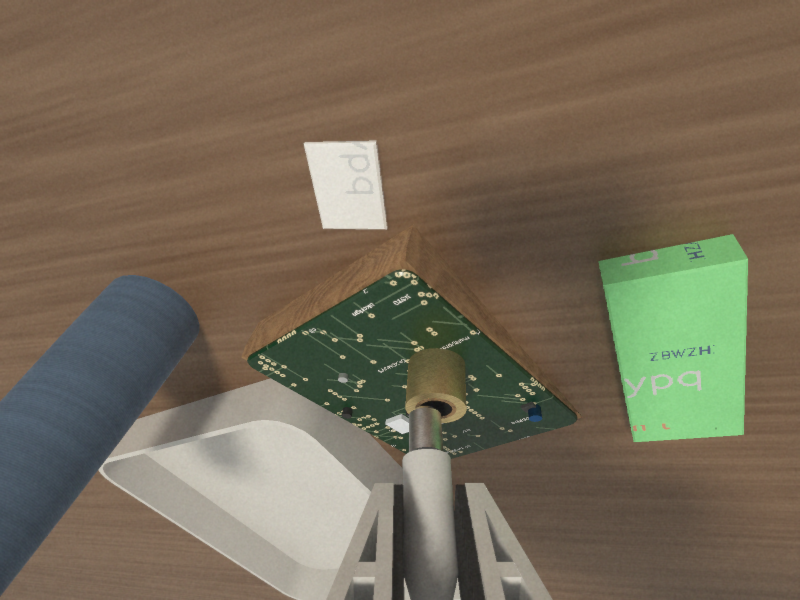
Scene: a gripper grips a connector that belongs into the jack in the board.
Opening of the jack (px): [435, 408]
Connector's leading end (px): [424, 411]
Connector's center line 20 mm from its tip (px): [427, 482]
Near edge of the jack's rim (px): [436, 400]
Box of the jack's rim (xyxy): [419, 400, 452, 416]
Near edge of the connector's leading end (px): [424, 405]
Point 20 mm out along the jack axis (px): [434, 478]
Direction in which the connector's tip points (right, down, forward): [0.00, -0.74, 0.67]
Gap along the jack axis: 2 mm
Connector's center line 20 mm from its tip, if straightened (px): [421, 482]
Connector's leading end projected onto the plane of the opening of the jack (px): [424, 405]
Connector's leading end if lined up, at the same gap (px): [435, 414]
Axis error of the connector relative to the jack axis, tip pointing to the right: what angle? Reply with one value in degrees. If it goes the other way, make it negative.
-3.9
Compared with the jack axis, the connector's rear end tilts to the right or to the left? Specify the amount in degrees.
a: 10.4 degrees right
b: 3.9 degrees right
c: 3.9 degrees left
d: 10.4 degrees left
b
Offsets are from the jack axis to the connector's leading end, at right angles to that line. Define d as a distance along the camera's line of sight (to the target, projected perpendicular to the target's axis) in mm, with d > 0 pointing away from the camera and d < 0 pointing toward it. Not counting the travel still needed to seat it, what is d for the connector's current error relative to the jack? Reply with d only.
-2
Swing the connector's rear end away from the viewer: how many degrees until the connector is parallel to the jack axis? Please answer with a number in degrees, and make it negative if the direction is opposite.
0.2
